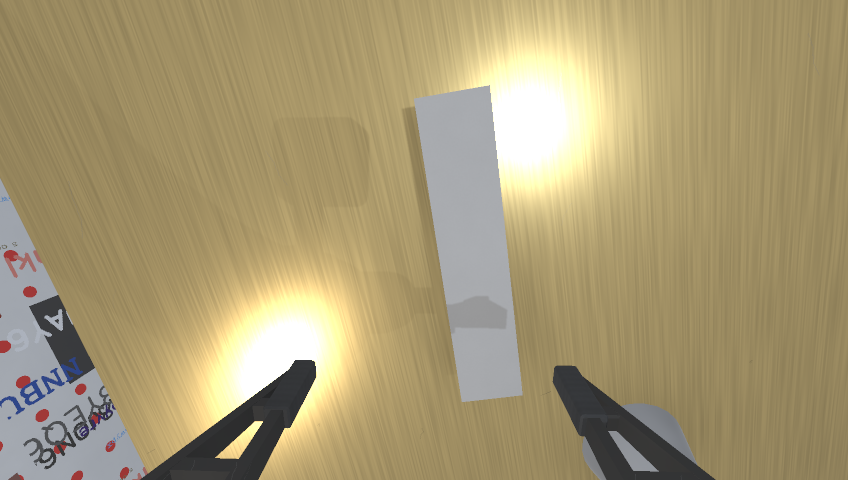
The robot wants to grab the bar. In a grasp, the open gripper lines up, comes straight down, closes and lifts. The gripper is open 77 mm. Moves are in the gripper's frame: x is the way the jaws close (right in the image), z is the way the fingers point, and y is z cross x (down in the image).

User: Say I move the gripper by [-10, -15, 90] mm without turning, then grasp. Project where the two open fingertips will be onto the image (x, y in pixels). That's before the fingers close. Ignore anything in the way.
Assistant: [349, 247] and [486, 248]

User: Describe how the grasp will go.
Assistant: A finger hits the bar on the way in.

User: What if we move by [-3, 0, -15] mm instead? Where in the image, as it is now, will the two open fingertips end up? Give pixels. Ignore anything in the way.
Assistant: [290, 400] and [560, 407]
